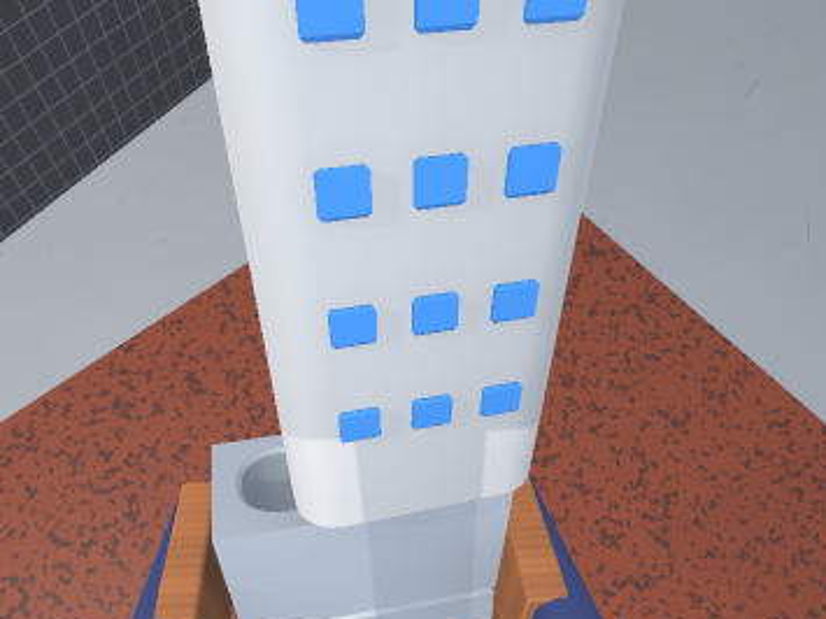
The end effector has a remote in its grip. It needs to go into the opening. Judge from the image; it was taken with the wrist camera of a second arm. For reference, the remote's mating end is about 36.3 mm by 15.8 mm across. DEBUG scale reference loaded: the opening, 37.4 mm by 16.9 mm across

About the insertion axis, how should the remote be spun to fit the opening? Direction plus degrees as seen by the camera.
CW 2°
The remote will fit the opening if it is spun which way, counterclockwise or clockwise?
clockwise
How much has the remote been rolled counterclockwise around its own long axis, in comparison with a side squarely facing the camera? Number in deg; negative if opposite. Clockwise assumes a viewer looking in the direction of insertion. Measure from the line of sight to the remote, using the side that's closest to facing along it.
+17
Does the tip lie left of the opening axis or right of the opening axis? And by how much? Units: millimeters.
9.5 mm right
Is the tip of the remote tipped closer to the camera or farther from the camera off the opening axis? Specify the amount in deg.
2 degrees farther
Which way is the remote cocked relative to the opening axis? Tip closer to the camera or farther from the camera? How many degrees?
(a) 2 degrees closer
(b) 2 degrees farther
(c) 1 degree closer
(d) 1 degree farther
b
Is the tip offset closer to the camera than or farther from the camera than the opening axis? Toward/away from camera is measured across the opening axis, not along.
Closer
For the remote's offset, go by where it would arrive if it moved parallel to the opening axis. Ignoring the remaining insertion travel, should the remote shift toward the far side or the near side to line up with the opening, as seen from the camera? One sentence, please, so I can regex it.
It should shift toward the far side.
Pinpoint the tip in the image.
[410, 481]
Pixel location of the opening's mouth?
[351, 465]
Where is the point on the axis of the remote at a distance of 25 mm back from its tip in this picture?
[412, 320]
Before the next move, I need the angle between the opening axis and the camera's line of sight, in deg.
55
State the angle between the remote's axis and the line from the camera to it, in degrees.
51
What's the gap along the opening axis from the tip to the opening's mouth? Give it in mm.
2.3 mm
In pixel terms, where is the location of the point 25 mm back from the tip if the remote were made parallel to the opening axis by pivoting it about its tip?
[412, 318]
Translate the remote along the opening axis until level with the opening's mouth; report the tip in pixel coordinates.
[410, 492]
